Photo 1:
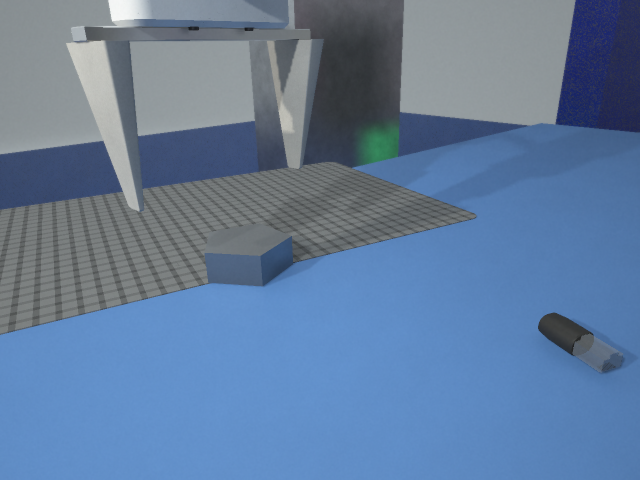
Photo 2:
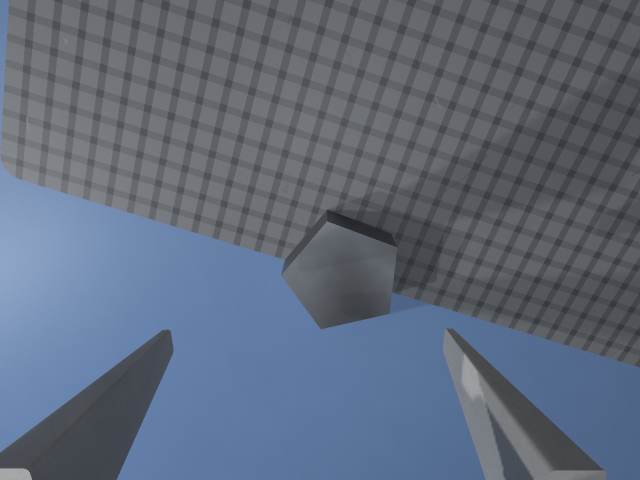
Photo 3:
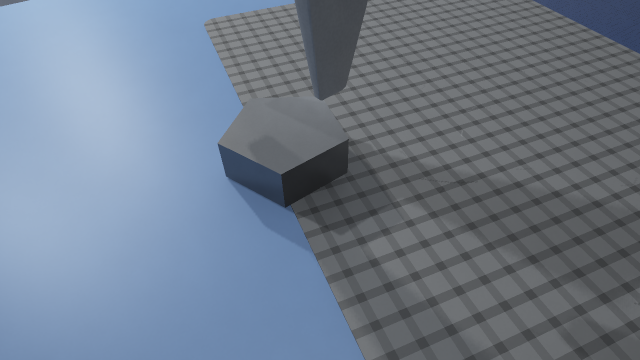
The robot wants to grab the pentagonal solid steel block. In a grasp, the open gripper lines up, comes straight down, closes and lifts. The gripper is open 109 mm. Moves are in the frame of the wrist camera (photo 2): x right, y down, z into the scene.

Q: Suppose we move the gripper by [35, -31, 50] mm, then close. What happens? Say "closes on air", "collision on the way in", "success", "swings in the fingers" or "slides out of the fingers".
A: success

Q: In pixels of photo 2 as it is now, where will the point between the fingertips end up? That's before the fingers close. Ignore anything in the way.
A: [376, 256]

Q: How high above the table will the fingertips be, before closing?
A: 3 mm
